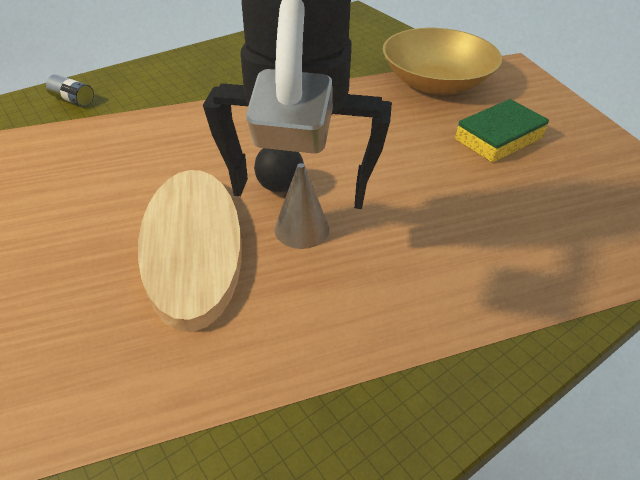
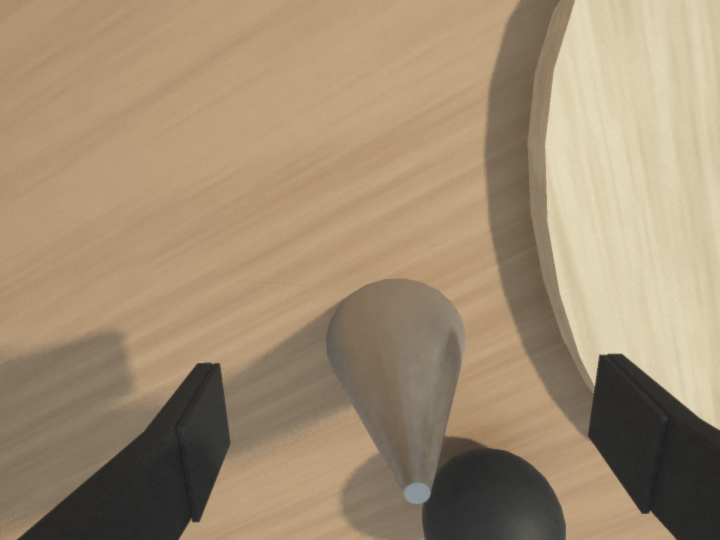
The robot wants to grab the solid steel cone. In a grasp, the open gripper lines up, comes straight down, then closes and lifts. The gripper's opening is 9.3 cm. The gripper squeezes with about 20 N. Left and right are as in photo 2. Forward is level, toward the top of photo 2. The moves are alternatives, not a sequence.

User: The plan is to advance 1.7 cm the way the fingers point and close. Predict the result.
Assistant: It's held firmly, and lifts cleanly.

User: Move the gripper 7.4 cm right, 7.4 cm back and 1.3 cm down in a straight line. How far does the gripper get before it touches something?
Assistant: About 8.8 cm

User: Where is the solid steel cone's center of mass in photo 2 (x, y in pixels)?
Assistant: [399, 373]

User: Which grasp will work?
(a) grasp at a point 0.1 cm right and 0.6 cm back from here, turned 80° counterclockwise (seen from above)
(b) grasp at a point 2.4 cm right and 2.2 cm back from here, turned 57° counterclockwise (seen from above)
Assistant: (a)

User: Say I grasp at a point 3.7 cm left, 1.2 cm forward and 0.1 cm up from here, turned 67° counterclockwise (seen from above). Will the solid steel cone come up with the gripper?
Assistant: No.

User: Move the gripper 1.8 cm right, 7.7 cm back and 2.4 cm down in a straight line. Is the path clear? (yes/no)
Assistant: yes

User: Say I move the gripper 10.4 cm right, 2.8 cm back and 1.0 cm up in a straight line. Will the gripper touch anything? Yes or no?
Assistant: Yes
